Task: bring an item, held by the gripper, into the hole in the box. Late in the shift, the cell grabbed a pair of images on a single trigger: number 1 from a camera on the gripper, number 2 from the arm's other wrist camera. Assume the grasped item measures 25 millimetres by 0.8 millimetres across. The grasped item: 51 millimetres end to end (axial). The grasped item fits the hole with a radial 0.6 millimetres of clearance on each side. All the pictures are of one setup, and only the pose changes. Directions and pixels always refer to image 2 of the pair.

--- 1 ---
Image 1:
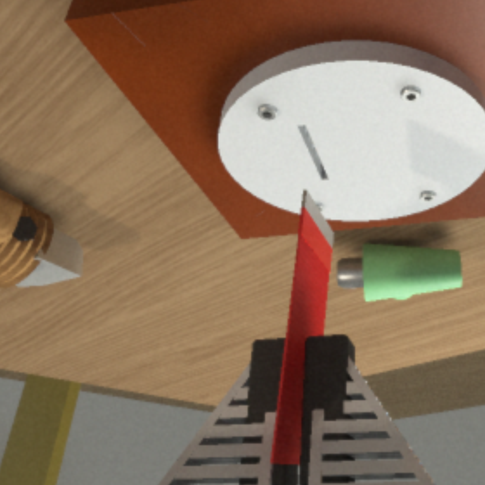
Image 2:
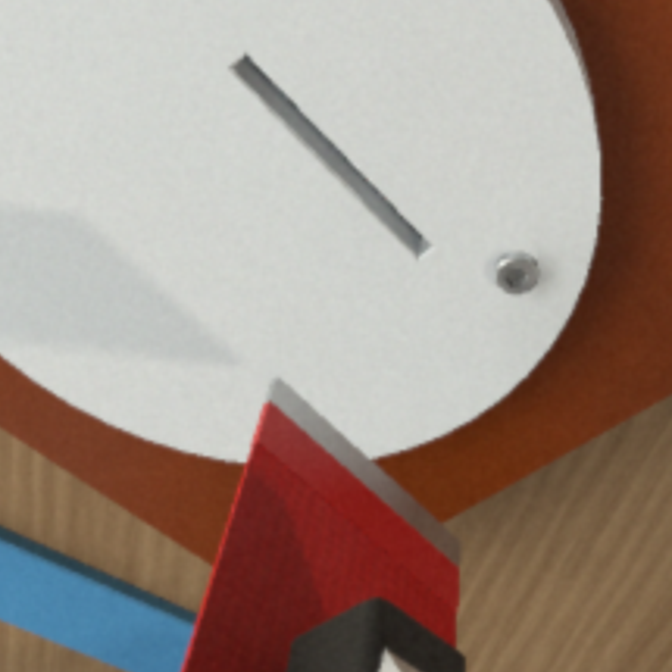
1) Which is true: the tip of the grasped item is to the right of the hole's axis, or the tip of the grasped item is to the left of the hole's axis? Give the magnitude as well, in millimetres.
Right, 8.5 mm
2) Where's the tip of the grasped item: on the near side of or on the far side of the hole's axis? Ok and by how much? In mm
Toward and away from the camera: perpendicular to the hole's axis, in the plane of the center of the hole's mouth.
Far side, 14.3 mm
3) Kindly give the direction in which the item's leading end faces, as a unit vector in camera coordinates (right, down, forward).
[-0.01, -0.63, 0.78]

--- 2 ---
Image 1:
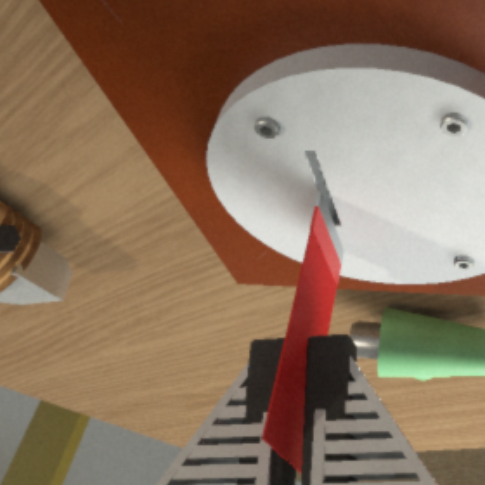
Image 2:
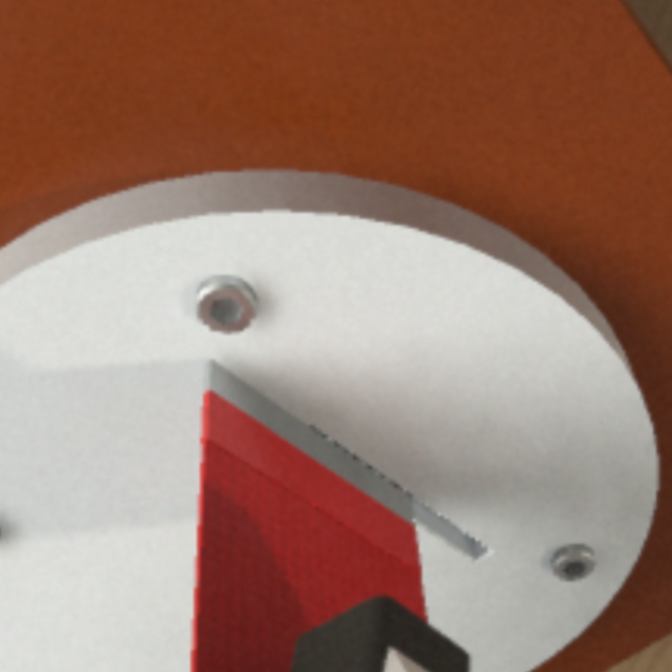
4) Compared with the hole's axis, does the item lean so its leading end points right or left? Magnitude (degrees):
0°
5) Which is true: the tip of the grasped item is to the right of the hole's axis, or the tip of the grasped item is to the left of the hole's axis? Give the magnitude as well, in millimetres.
Left, 7.3 mm
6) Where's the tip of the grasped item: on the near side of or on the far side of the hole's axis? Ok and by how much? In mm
Near side, 9.8 mm
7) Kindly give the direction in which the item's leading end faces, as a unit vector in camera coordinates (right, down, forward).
[-0.16, -0.72, 0.68]

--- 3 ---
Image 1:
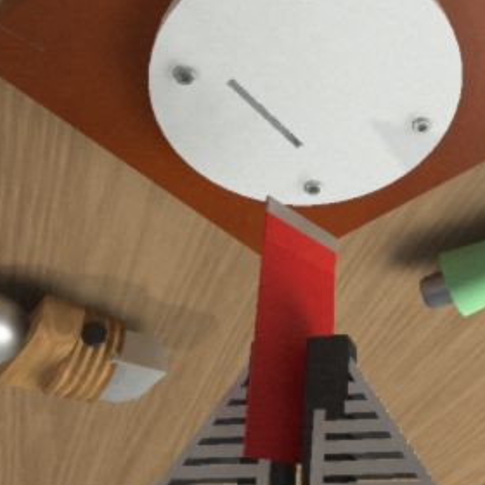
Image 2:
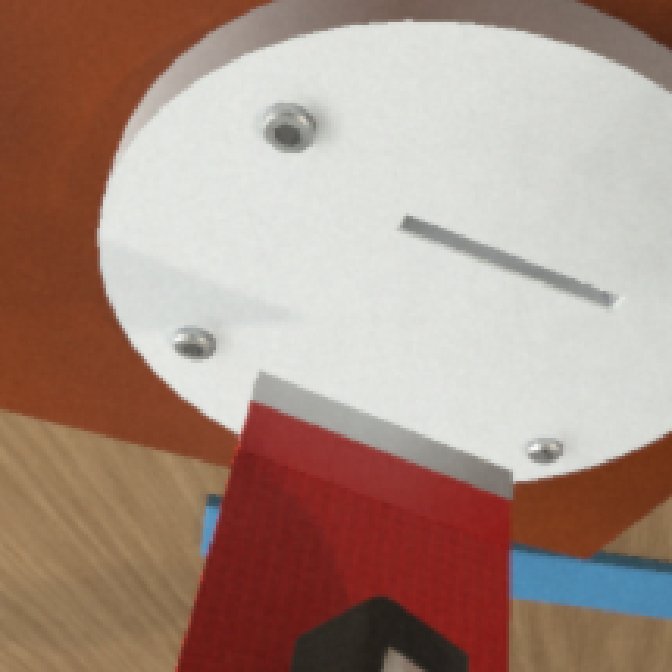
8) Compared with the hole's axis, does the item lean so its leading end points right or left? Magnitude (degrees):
Right, 1°
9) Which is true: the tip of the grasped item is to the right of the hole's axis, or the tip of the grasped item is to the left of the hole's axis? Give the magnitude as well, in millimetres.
Left, 12.0 mm
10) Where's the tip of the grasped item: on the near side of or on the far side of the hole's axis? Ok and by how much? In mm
Near side, 5.7 mm
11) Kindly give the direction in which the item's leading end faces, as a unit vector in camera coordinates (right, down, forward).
[0.01, -0.72, 0.69]

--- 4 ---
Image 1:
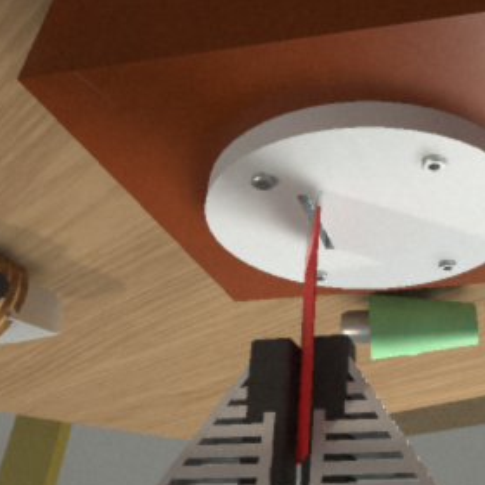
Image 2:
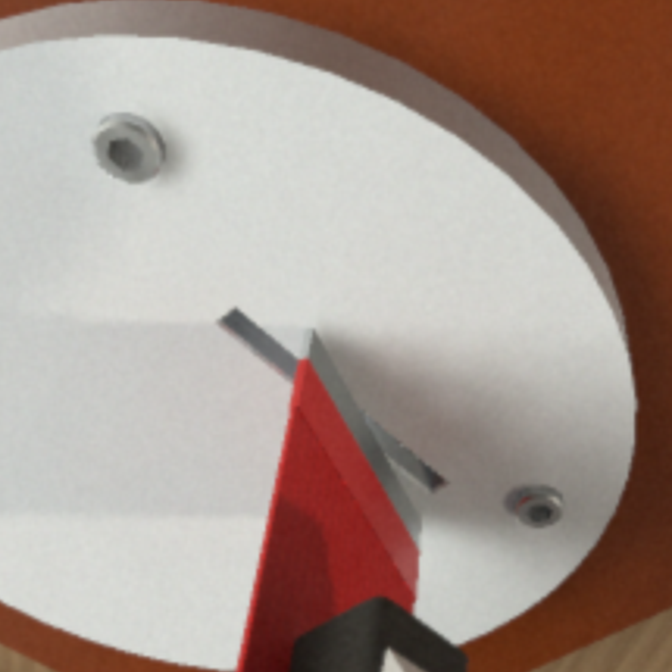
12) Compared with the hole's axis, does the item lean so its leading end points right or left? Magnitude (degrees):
0°
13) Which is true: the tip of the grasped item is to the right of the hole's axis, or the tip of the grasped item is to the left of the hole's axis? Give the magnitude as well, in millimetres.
Right, 2.7 mm
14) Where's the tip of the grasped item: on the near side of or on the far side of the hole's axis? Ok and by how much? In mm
Far side, 2.3 mm
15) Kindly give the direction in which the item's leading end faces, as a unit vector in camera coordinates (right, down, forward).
[0.00, -0.73, 0.69]
